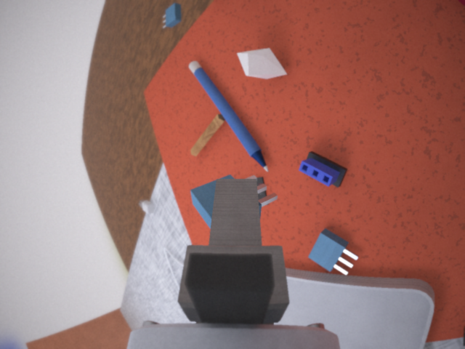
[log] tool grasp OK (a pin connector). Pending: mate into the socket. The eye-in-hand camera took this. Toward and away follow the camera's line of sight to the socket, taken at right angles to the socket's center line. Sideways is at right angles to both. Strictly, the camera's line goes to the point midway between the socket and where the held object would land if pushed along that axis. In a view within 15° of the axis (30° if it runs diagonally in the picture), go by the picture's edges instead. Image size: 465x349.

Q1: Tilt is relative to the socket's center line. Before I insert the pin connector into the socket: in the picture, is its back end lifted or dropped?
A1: Dropped
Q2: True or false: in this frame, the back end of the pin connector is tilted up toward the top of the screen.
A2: False
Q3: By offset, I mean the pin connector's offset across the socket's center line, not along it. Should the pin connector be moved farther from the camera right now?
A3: No
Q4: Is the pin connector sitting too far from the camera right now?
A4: Yes
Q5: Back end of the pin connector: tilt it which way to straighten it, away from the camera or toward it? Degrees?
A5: Toward the camera, 21°
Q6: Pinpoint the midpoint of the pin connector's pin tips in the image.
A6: (265, 186)
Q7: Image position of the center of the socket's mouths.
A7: (315, 173)
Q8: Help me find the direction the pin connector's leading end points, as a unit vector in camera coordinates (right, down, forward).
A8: [0.85, -0.33, 0.42]
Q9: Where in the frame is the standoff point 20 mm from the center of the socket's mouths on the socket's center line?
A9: (300, 180)
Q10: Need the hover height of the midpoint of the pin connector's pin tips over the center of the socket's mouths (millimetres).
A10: 45.5 mm
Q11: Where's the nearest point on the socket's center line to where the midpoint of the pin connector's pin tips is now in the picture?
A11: (276, 191)
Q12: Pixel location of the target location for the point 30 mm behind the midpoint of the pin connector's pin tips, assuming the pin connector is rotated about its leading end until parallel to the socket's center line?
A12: (220, 203)
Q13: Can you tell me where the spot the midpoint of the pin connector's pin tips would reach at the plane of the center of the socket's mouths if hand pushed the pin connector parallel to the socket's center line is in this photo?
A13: (306, 170)
